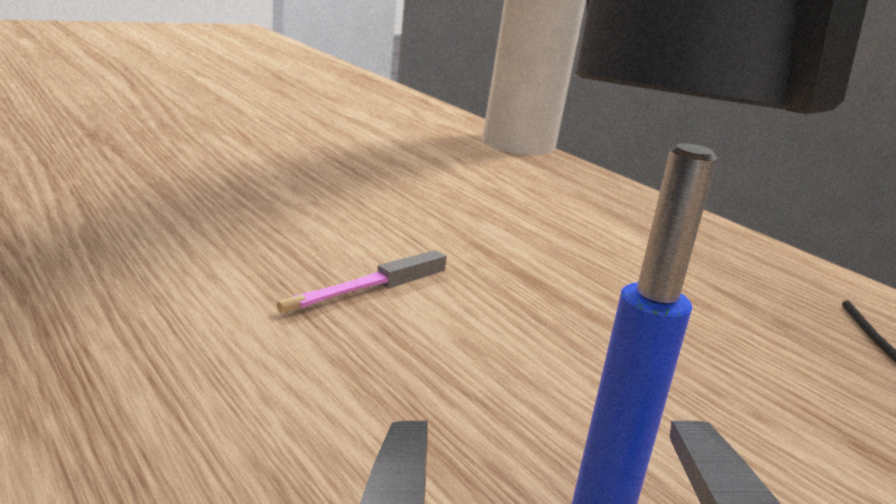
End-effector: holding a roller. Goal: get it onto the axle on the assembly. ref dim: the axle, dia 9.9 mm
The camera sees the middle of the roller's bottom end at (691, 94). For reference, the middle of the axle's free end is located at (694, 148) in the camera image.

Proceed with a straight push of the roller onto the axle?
No. Swing the roller's top 9° to the near side, pivoting on its leading end. Shift the roller 3.3 mm right and 3.5 mm to the far side. Then guide it straight on.

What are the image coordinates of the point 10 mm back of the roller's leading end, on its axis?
(702, 43)

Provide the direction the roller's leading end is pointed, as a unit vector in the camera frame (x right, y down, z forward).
[-0.15, 0.95, 0.26]

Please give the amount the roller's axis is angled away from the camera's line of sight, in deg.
90

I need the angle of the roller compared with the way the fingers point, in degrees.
10

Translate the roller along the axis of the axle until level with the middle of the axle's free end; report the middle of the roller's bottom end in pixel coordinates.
(677, 149)

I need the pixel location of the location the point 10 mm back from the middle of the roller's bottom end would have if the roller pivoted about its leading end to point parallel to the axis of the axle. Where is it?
(703, 44)
